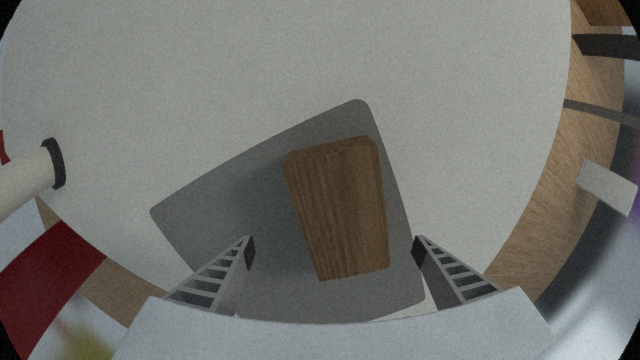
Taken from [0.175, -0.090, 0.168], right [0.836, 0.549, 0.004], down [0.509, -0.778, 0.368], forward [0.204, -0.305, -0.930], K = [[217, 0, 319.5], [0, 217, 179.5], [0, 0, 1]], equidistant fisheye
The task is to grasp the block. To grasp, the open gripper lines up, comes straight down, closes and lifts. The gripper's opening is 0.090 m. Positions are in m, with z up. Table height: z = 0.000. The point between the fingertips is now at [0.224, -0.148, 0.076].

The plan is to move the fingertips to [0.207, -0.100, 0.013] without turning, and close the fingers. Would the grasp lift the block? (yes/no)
no

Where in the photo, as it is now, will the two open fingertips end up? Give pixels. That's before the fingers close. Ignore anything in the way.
[286, 133] and [406, 137]

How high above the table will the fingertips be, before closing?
0.013 m
